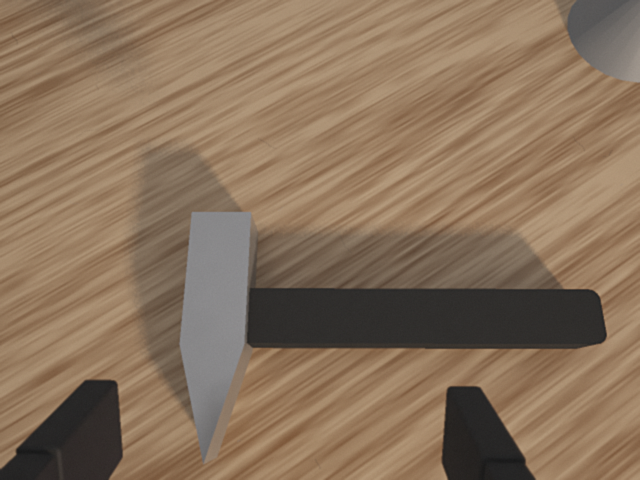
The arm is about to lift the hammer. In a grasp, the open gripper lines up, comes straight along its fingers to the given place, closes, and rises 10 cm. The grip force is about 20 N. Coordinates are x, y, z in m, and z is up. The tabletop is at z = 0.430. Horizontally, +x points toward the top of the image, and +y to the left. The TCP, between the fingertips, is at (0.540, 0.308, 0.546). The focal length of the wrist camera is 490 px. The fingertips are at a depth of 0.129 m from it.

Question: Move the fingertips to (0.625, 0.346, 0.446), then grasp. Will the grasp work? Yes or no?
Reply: Yes

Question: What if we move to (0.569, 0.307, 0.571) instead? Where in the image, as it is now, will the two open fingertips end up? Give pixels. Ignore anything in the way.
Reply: (100, 290) and (464, 296)
